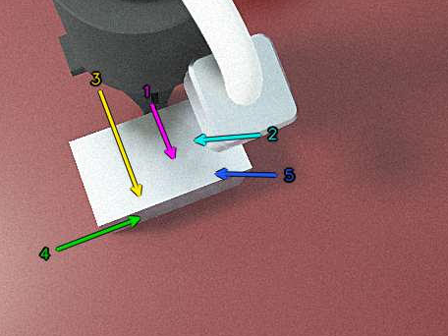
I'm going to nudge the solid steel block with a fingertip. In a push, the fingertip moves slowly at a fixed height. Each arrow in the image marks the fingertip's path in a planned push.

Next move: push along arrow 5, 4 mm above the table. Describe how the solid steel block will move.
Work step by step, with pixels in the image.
The push goes from (275, 175) to (217, 173).
In the image, it goes mostly left.
The center of mass is at (160, 165). Projected to the push's height, it's at (161, 172).
The push's line passes through the center of mass.
Pushing left, through the center of mass, slides it with almost no turn.
Answer: It slides along with almost no turn.
